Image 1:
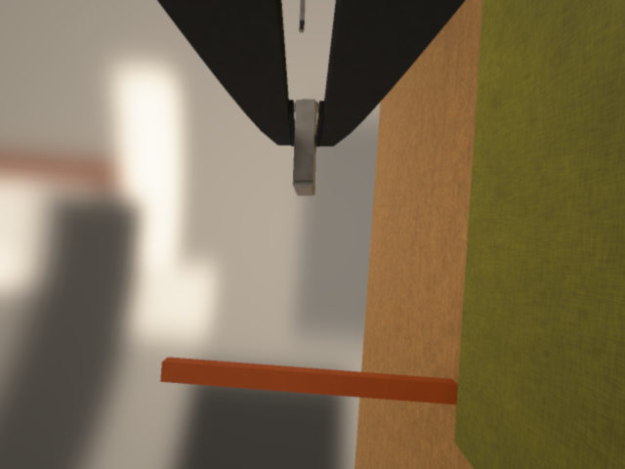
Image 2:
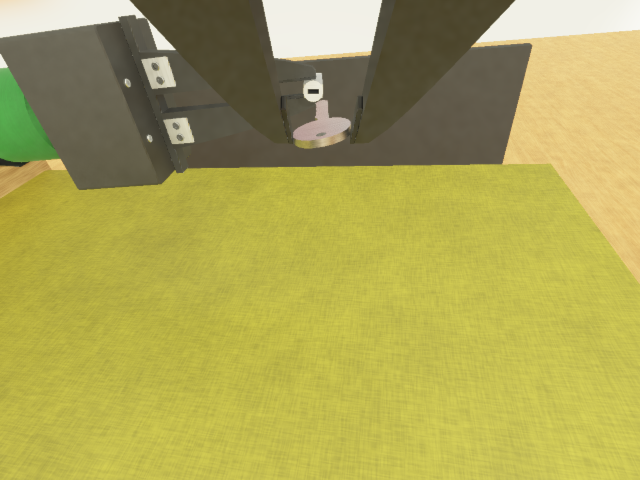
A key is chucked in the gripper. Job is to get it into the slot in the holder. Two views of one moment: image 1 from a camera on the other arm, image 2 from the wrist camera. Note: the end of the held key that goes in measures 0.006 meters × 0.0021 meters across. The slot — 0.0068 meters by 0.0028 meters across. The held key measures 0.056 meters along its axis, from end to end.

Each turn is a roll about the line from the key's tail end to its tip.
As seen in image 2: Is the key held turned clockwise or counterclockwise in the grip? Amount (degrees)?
11° counterclockwise
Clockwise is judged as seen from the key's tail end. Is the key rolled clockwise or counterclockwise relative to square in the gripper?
counterclockwise
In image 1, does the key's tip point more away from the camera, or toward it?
toward
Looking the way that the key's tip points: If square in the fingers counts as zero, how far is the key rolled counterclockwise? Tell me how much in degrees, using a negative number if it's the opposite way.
11
